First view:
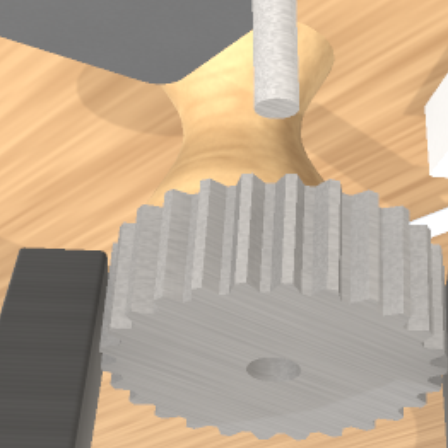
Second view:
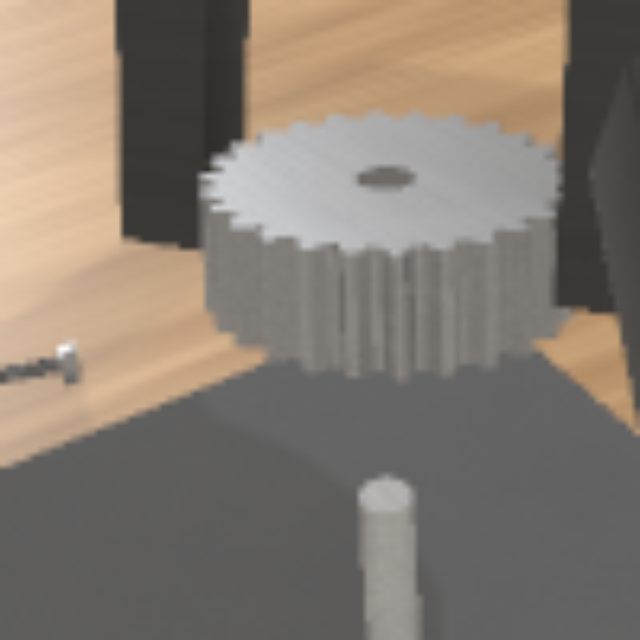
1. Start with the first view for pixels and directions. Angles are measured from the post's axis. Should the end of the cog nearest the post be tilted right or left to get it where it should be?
left
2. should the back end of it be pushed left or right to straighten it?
right
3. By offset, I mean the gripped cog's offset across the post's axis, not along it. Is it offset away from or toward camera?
Toward
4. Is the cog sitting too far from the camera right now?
No
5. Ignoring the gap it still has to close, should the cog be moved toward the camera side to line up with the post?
No
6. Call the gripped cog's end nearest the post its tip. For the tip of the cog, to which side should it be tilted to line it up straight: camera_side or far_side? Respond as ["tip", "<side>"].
["tip", "camera_side"]
